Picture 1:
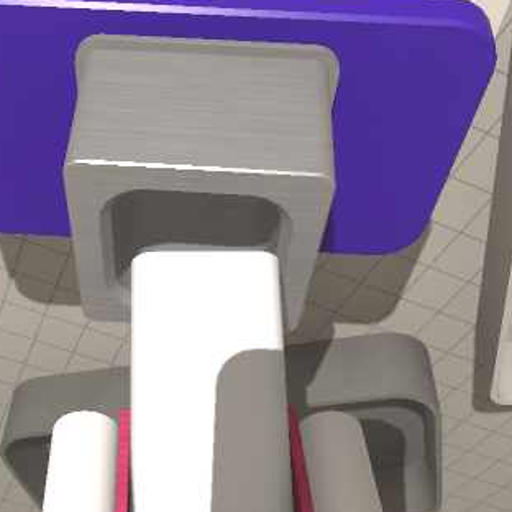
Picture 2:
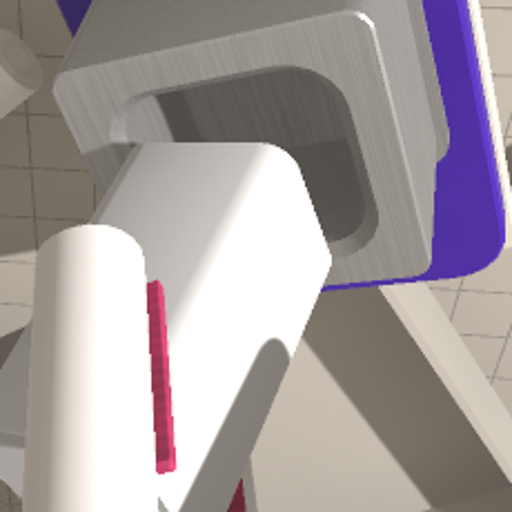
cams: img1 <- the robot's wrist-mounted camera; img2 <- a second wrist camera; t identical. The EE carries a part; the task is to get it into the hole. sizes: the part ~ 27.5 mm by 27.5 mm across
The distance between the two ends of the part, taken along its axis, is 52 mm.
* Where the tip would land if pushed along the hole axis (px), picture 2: (235, 191)
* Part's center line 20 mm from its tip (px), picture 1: (204, 378)

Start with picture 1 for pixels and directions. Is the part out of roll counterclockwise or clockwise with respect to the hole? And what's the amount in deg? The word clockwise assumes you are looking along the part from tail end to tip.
0°
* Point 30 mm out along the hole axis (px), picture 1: (184, 388)
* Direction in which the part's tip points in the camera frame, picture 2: [0.43, -0.75, 0.50]
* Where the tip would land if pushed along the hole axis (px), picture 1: (203, 265)
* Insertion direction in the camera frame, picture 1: [0.08, -0.85, 0.52]
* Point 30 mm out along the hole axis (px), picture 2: (208, 319)

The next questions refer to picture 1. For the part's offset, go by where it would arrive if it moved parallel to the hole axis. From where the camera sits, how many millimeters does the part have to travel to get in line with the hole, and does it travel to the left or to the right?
2.1 mm, to the left

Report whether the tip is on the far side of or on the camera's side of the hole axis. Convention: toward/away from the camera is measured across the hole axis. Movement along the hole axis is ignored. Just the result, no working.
Far side
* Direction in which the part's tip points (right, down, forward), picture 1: [-0.01, -0.95, 0.30]

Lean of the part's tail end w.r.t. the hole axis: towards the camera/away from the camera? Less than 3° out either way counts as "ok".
Away

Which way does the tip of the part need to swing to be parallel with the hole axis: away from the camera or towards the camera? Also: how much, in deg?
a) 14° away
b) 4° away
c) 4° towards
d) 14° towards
a
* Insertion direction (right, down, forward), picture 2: [0.26, -0.69, 0.67]
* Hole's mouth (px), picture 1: (193, 258)
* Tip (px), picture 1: (202, 282)

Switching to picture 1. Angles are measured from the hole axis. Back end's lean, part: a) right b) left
a
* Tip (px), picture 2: (230, 208)
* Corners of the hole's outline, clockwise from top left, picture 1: (107, 195), (287, 205), (265, 312), (115, 302)
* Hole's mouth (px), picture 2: (243, 179)
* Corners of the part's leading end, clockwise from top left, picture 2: (121, 141), (290, 141), (338, 275), (183, 263)
